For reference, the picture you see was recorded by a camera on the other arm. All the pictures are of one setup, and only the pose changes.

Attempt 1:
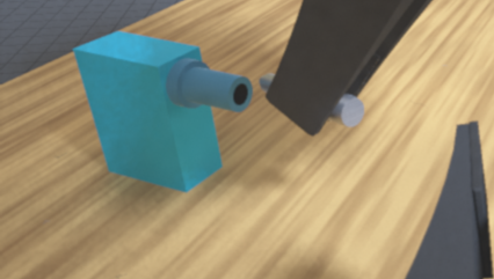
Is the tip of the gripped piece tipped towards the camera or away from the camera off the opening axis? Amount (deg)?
17.6 deg away
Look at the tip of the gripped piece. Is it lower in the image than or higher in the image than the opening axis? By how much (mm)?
5.5 mm higher
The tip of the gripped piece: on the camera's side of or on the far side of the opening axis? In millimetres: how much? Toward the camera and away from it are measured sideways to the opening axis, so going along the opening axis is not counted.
3.5 mm to the far side
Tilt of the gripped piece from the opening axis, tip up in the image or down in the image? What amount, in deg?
5.1 deg up
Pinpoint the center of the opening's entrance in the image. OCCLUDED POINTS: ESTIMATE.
[240, 94]
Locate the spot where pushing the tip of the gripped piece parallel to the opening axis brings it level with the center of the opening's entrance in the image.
[251, 78]
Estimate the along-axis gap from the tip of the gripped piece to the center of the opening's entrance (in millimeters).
4.3

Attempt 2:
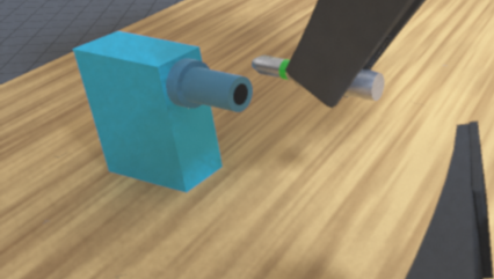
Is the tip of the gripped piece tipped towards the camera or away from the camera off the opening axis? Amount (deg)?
2.4 deg towards
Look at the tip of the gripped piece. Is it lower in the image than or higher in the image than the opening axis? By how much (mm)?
10.1 mm higher
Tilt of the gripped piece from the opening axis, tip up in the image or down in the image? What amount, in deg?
0.4 deg down
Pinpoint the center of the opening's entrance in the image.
[240, 94]
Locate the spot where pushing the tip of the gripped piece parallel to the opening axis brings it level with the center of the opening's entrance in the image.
[246, 61]
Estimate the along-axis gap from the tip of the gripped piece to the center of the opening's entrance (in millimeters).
2.9
